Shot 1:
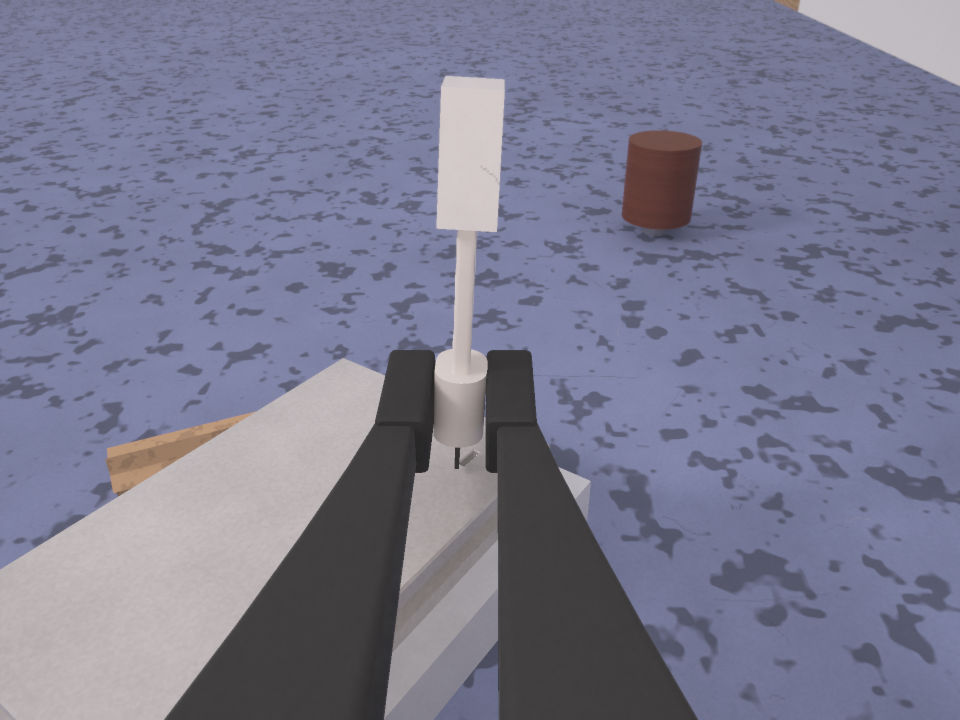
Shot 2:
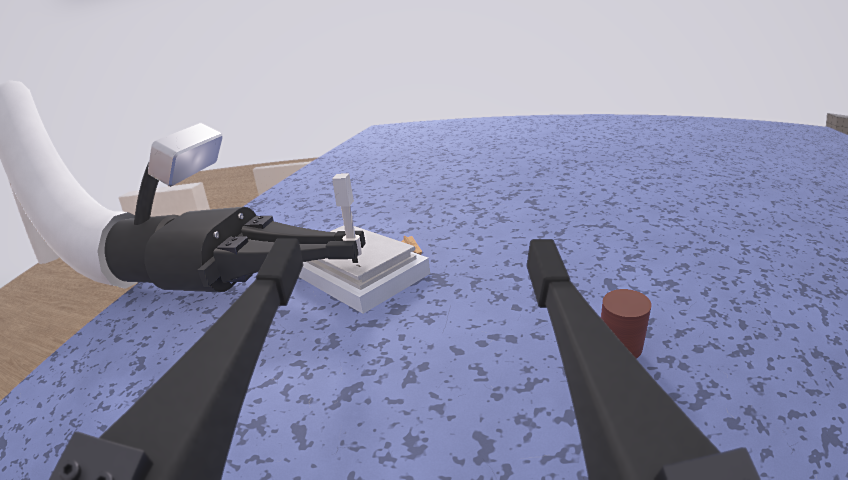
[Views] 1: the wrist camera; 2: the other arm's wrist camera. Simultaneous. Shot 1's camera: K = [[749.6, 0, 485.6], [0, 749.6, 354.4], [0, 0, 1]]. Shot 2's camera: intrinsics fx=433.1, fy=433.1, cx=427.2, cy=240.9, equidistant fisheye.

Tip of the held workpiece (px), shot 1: (457, 462)
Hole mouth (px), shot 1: (468, 457)
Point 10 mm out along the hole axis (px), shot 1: (467, 411)
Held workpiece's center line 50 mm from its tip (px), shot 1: (469, 175)
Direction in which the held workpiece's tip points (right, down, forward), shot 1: [-0.05, 0.87, 0.49]
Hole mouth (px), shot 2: (358, 265)
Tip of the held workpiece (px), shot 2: (355, 262)
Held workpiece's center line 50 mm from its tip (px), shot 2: (343, 194)
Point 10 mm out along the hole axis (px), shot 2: (356, 252)
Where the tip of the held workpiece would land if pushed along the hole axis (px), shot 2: (355, 264)
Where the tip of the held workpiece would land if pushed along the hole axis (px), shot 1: (457, 467)
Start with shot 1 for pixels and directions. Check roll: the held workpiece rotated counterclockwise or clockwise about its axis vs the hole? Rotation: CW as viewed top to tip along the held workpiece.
Counterclockwise
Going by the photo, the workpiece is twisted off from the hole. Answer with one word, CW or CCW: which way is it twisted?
CCW
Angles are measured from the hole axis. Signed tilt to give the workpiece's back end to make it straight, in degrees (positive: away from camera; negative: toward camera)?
-2°
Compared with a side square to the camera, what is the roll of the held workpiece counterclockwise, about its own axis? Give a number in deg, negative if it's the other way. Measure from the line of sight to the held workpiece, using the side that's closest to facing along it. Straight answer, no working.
-1
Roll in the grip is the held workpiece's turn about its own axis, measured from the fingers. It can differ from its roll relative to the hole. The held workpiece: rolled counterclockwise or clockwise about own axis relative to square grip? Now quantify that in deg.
0 deg
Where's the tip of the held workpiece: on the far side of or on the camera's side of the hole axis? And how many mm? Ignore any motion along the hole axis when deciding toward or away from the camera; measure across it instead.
Camera's side, 2.6 mm
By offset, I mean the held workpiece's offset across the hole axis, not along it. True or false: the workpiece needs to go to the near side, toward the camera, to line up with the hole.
False
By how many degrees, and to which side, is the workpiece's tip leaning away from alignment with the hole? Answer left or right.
3 degrees, left
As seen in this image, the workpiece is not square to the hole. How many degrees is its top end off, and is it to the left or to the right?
3 degrees, to the right
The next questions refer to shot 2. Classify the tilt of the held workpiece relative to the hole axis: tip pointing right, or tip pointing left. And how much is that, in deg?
Left, 1 deg
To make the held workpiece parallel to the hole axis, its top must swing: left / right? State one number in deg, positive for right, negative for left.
-1
